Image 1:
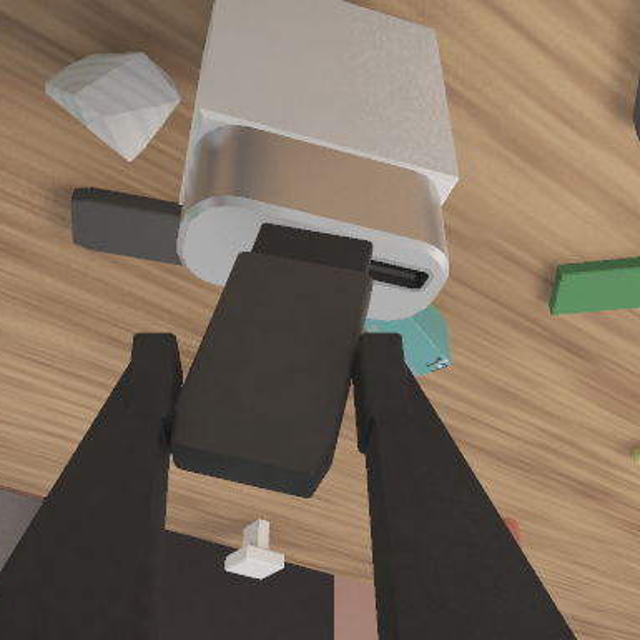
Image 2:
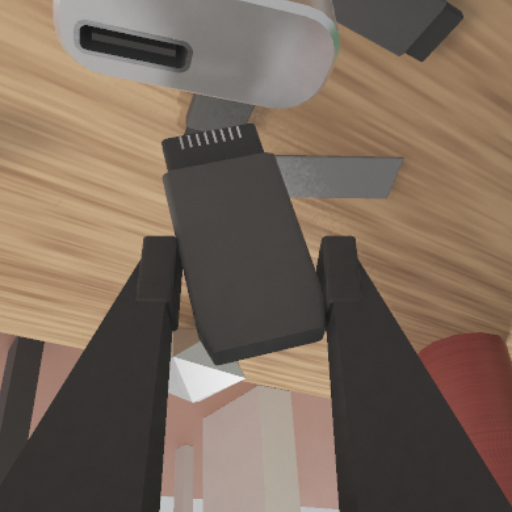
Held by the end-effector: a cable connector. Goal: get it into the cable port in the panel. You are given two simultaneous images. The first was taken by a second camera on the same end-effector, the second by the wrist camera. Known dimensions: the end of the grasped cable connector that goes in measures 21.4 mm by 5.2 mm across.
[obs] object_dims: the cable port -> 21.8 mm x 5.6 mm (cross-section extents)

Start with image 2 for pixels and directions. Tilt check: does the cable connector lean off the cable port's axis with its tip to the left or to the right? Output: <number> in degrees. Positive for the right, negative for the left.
-12

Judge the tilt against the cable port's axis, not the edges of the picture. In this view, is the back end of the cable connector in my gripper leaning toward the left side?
No

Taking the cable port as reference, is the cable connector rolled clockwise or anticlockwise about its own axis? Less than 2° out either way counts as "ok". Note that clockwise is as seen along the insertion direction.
anticlockwise

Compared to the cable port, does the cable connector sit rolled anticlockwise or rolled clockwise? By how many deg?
15° anticlockwise

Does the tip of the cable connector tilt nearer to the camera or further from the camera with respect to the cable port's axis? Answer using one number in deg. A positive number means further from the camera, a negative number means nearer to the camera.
-2

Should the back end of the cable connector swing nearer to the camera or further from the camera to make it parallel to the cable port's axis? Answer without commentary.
nearer

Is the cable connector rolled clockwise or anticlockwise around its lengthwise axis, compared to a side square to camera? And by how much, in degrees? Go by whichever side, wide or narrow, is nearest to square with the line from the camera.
8° clockwise

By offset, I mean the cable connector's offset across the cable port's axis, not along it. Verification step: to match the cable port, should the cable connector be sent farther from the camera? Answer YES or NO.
NO

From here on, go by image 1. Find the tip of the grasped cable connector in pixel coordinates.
[316, 241]

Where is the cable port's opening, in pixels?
[378, 271]

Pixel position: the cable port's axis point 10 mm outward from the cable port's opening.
[380, 307]

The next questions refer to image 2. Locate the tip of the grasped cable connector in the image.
[208, 138]

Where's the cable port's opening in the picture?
[134, 47]

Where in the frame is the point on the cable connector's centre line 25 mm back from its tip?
[235, 228]

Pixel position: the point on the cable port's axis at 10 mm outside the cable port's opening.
[130, 79]

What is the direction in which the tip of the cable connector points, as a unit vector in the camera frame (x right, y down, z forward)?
[-0.25, -0.86, 0.44]

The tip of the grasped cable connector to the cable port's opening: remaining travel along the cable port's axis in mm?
9.1 mm

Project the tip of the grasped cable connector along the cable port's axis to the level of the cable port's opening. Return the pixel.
[208, 110]

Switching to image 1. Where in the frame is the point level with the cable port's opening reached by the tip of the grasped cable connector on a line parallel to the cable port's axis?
[316, 208]

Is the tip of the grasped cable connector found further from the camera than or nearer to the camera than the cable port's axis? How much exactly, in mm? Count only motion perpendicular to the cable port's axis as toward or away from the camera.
18.4 mm nearer

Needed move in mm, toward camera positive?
-18.4 mm

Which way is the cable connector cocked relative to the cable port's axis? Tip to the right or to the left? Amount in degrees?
11° right
